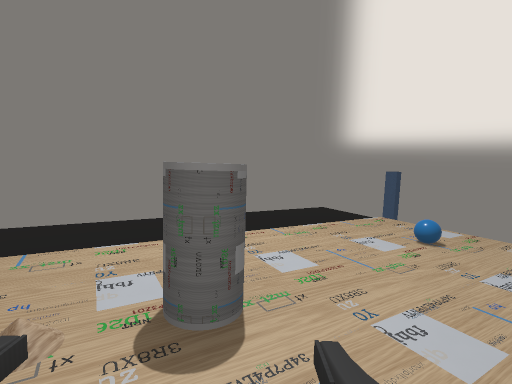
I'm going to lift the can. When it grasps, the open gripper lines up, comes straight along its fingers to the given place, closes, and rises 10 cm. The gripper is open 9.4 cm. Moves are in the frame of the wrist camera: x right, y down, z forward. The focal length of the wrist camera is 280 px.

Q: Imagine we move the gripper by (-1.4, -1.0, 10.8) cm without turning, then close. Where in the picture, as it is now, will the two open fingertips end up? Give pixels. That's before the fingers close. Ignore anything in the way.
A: (131, 249) and (262, 252)

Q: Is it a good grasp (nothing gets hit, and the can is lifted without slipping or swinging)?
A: No
